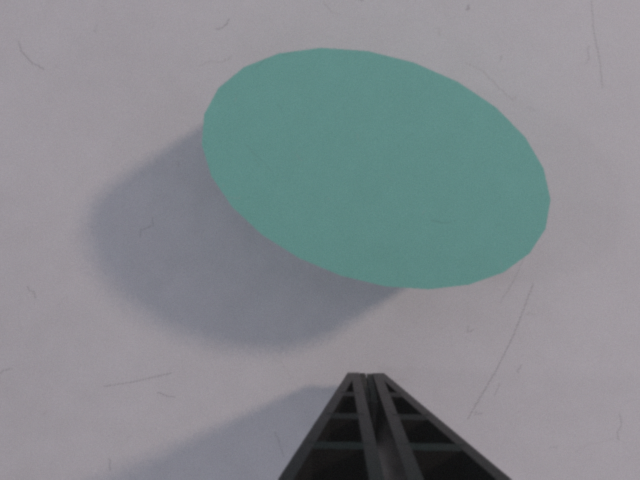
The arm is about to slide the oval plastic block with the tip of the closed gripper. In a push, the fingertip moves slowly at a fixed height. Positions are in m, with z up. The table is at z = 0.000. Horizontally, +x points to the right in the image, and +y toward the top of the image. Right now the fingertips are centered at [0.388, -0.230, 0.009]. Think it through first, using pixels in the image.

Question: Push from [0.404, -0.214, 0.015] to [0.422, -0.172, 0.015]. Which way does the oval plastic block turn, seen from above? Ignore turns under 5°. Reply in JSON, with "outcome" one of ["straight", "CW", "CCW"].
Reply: Center of mass: [370, 170]
Path: [433, 342] to [517, 164]
Looking along the push, its line passes 0.030 m right of the center of mass.
Pushing on the right turns it counterclockwise.
Answer: {"outcome": "CCW"}
